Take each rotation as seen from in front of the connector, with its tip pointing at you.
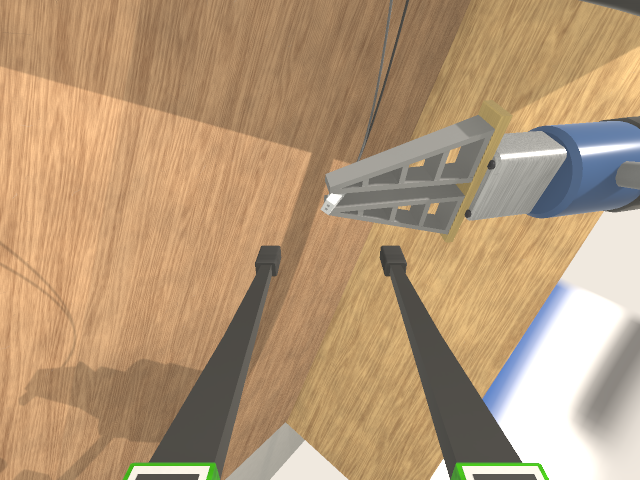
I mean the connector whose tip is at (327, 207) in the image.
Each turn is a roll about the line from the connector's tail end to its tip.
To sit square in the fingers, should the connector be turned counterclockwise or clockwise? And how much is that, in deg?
counterclockwise, 20°
